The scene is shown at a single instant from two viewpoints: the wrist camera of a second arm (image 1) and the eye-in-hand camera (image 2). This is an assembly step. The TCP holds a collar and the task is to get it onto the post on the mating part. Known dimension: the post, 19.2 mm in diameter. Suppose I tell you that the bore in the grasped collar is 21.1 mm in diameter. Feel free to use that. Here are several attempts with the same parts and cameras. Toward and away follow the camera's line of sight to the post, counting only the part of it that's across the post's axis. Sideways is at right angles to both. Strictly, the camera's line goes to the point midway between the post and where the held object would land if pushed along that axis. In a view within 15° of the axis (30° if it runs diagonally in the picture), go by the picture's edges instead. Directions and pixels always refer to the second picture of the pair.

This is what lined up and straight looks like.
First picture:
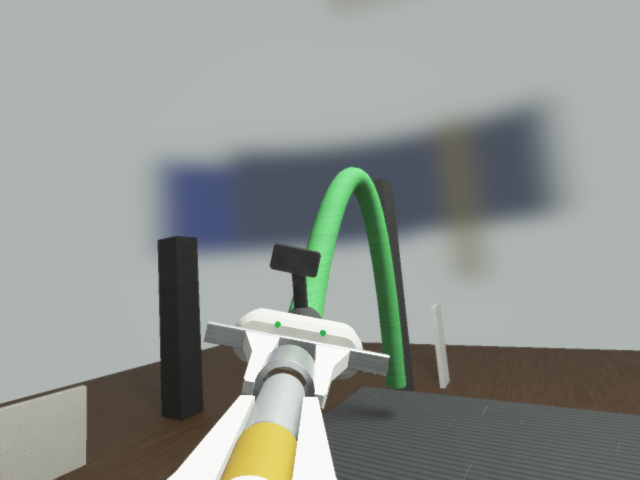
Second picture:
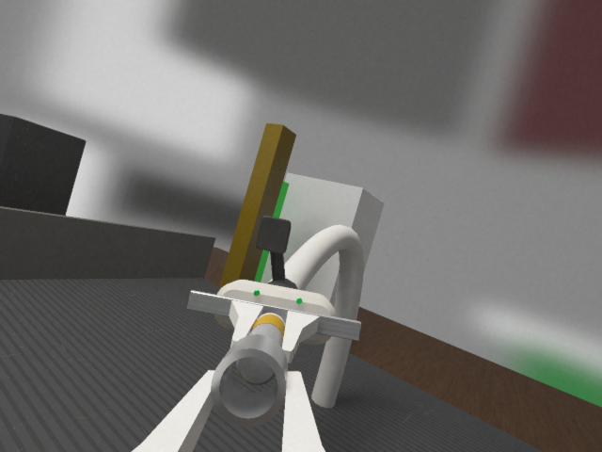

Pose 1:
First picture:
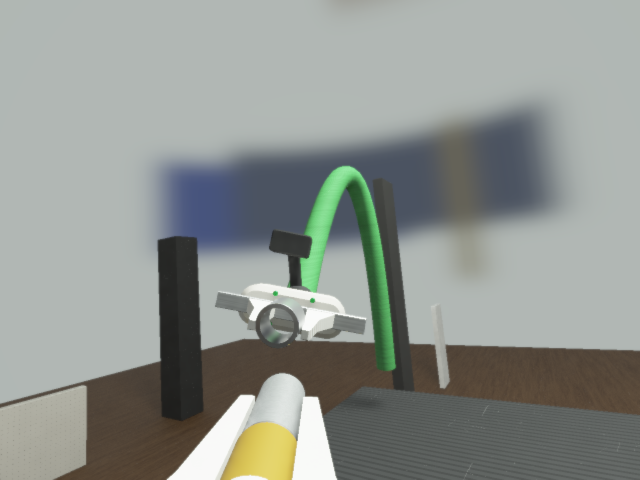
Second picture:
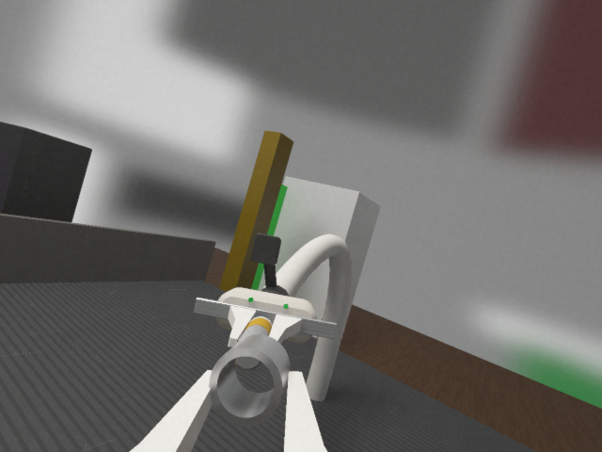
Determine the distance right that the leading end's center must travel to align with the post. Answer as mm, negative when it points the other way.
-7.6
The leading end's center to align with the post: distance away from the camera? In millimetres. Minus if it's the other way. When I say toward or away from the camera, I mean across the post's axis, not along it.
16.5
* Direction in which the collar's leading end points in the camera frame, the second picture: [0.10, 0.11, 0.99]
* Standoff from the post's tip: 58.3 mm

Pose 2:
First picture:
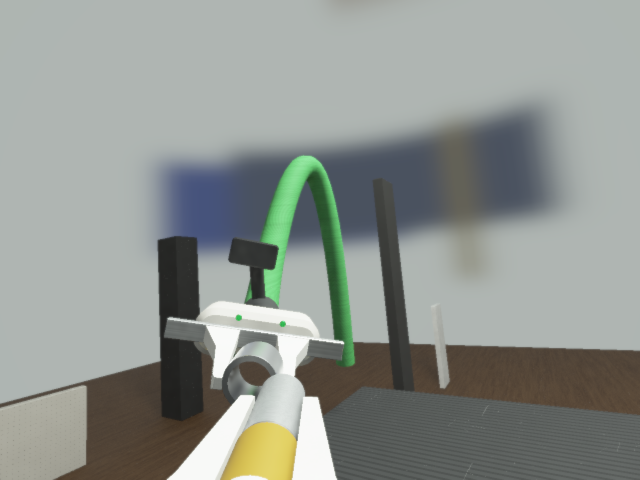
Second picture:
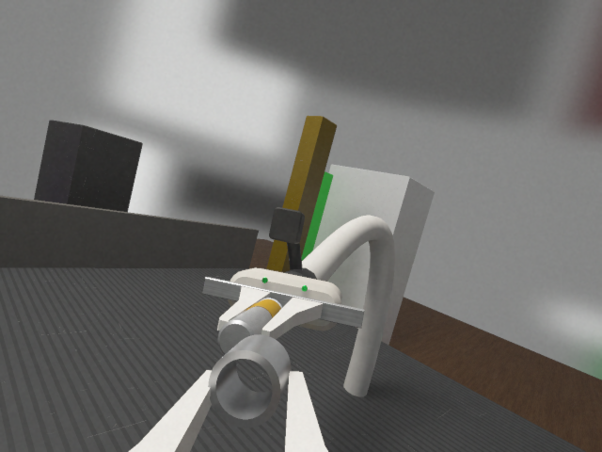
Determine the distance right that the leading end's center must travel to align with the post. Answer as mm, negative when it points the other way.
-16.9
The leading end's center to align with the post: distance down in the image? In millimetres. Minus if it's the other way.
-5.7
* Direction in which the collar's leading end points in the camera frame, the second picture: [0.14, 0.07, 0.99]
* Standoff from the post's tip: 16.2 mm

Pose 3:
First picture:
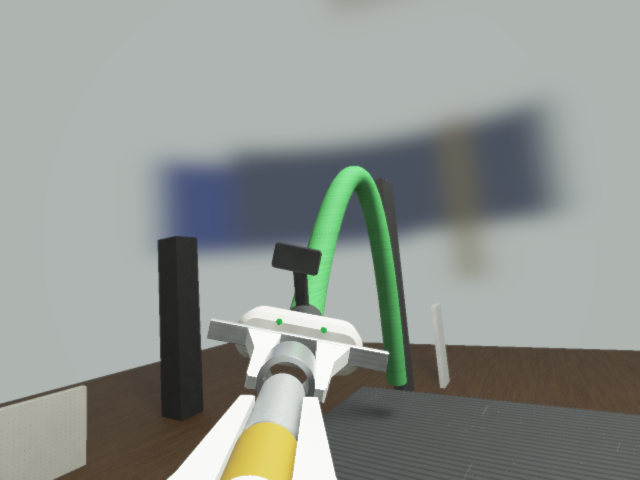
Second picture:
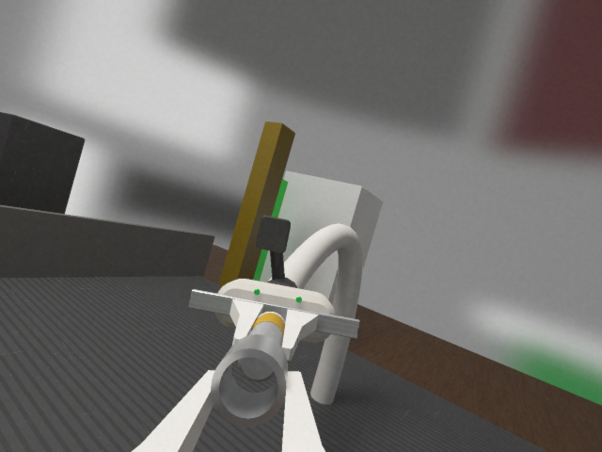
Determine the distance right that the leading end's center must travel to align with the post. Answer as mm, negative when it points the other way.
0.1
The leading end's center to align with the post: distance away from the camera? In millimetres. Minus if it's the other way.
0.4
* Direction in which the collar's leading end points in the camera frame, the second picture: [-0.01, 0.10, 1.00]
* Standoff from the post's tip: 8.5 mm

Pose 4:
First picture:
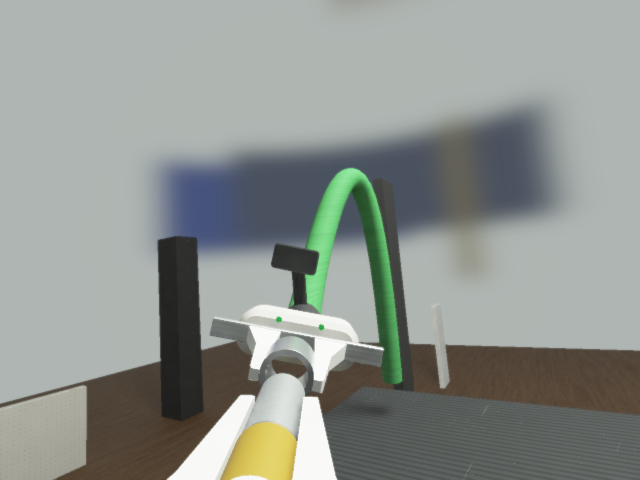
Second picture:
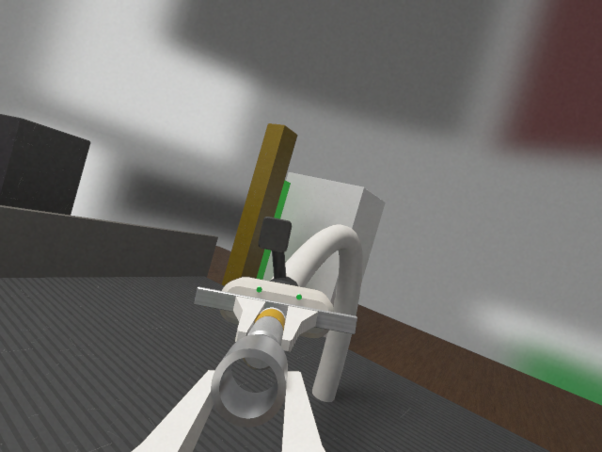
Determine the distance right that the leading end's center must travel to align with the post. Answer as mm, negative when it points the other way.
-0.9
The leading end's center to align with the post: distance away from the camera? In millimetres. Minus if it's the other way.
-0.3
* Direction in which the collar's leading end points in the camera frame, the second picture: [-0.01, 0.10, 1.00]
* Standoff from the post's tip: 20.1 mm
